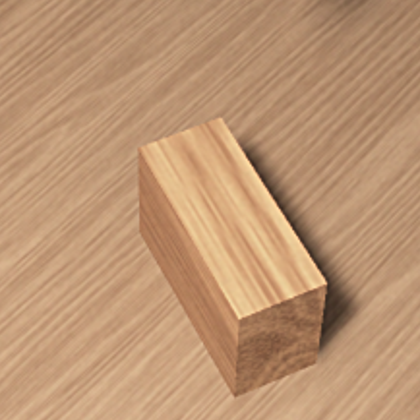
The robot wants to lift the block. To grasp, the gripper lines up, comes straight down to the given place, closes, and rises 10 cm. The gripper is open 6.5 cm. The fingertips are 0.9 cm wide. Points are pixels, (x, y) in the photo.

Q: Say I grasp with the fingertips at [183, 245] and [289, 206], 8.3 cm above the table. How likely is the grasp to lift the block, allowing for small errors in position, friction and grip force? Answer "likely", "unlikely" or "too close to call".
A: too close to call
